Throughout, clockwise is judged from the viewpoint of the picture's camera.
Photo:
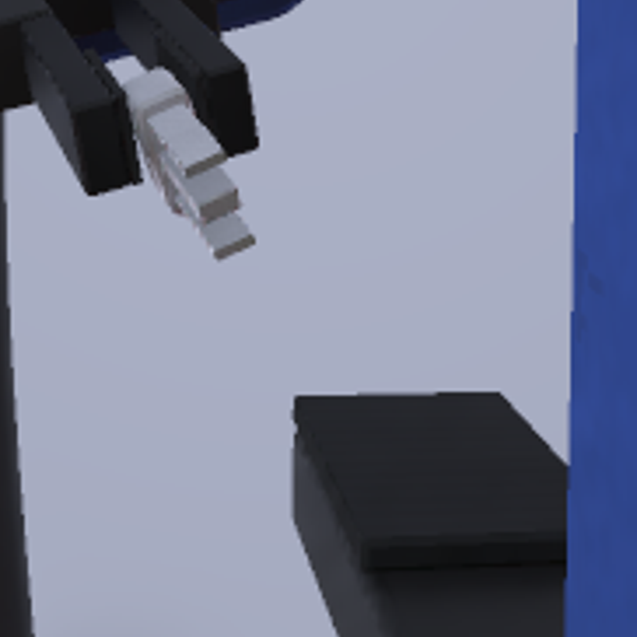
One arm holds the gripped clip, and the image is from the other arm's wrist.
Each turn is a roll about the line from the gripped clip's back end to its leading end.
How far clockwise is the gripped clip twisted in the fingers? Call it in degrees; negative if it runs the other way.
-9

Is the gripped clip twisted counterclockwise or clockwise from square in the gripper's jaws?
Counterclockwise
